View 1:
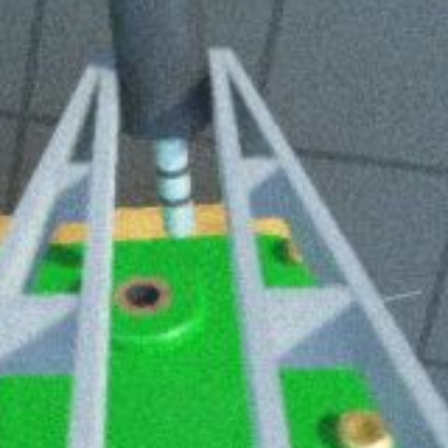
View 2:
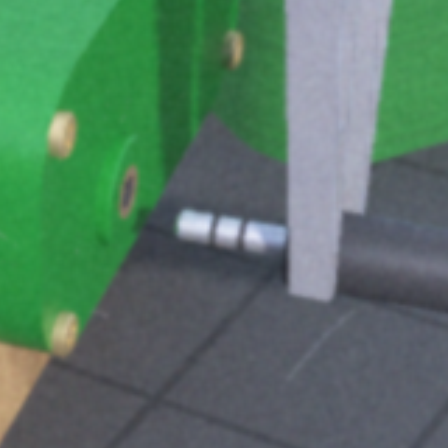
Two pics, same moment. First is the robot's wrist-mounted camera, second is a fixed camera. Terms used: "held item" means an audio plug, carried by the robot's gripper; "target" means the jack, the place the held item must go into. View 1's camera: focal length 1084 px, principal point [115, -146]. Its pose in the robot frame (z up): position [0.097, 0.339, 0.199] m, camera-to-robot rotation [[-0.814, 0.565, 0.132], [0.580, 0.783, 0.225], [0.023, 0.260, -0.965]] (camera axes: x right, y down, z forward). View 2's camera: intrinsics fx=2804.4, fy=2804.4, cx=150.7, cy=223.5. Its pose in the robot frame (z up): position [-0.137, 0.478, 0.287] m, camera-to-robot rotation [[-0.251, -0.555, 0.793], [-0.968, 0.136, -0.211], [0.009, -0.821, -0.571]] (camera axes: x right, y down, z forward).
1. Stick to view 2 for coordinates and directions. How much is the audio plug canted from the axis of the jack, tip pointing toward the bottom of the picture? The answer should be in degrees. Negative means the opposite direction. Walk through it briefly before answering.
Tip at [177, 223]
30 mm back along its center line: [422, 266]
If it were straight, that would be at [419, 270]
The difference has a component of 4.7 px toward the top of the picture
At about 8.44 px/mm, that's 4.7 / 8.44 = 0.6 mm
Its tail end leans asin(0.6 / 30) = 1° that way, so its tip points toward the bottom of the picture
=> 1
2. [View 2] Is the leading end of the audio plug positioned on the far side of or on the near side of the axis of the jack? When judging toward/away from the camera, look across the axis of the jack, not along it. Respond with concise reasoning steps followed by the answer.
View 2: tip at [177, 223], jack at [128, 191]
View 1: tip at [179, 232], jack at [142, 295]
Let g be the gap along the axis, d the offset away from view 2's camera, and s the offset downward in view 2
s ≈ 2.6 mm
In view 2 it looks 6.6 mm out along the axis: 0.97 g + 0.26 d = 6.6
In view 1 it looks 4.4 mm across the axis (right is positive): -0.82 d + 0.57 s = 4.4
Solving: g = 7.8 mm, d = -3.6 mm
=> near side
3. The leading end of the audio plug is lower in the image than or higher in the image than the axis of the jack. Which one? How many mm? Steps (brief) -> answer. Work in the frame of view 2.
Tip at [177, 223], jack at [128, 191]
Gap along the axis ≈ 7.8 mm
Pushed straight in, it lands at [116, 211]
Its miss has a component of 21.7 px toward the bottom of the picture
Scale that way ≈ 8.19 px/mm
Offset = 21.7 / 8.19 = 2.6 mm
=> 2.6 mm lower
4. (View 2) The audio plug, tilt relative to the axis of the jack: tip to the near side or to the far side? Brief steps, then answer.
Tip at [177, 223]
30 mm back along its center line: [422, 266]
If it were straight, that would be at [419, 270]
The difference has a component of 2.3 px to the far side
At about 1.33 px/mm, that's 2.3 / 1.33 = 1.7 mm
Its tail end leans asin(1.7 / 30) = 3° that way, so its tip points to the near side
=> near side
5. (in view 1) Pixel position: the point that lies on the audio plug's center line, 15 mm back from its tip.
[166, 109]
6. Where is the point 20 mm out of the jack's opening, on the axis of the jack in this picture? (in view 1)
[134, 136]
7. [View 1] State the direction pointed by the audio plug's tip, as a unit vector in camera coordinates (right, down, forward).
[0.11, 0.96, 0.24]
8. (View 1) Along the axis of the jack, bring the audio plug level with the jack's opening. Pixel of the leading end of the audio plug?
[181, 293]
